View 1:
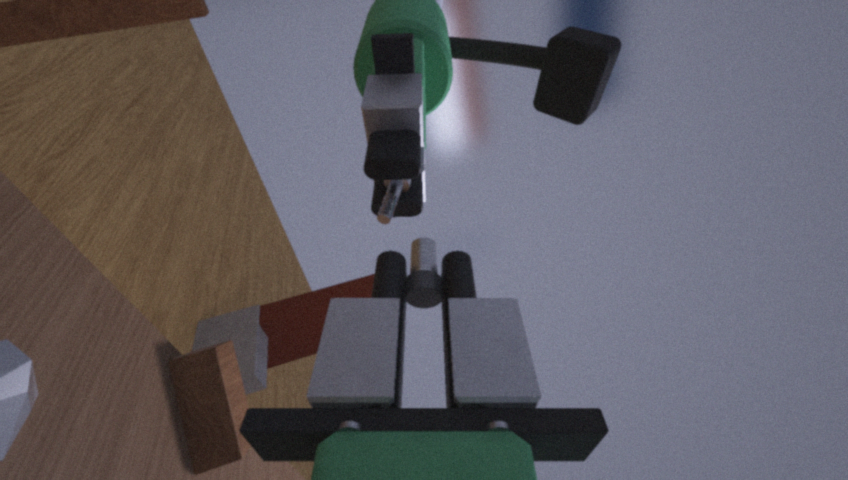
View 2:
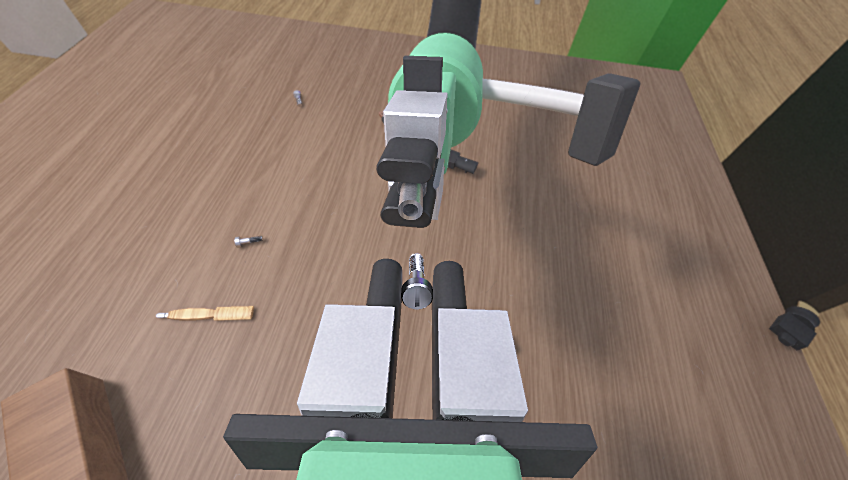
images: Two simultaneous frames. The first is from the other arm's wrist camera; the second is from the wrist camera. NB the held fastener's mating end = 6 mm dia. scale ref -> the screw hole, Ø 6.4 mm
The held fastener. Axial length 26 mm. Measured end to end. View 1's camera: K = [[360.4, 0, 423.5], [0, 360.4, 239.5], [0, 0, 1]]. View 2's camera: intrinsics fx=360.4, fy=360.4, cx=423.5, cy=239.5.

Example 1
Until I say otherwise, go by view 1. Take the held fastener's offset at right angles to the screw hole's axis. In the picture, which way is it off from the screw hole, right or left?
left

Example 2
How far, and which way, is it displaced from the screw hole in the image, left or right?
16.5 mm left

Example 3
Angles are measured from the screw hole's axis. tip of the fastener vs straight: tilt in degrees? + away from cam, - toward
+3°

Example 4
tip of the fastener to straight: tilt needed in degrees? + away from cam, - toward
-3°

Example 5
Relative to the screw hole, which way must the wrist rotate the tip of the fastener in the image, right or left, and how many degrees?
Right, 11 degrees

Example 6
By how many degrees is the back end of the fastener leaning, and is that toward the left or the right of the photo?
11°, toward the right.

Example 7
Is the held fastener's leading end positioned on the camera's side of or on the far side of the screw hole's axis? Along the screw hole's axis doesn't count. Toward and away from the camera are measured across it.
Camera's side

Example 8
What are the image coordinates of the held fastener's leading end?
(383, 219)

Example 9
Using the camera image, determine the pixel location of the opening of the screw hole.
(423, 246)

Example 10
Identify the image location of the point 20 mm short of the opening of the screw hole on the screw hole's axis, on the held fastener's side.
(423, 210)

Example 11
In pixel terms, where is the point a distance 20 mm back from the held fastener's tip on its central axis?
(395, 186)

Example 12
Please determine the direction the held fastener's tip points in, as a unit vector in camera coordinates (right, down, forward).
[-0.19, 0.76, -0.62]

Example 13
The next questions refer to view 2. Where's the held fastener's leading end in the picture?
(416, 259)

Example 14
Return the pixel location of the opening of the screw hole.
(410, 210)

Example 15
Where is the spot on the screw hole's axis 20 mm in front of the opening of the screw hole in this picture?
(408, 241)

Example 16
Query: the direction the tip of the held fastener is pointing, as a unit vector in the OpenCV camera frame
[-0.03, -0.47, 0.88]

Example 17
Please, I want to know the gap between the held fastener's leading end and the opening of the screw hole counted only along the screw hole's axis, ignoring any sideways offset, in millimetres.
11.9 mm

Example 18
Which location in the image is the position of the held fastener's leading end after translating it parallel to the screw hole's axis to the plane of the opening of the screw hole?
(417, 241)

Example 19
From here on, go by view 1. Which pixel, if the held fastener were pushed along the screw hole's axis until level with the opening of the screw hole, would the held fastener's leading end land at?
(381, 241)
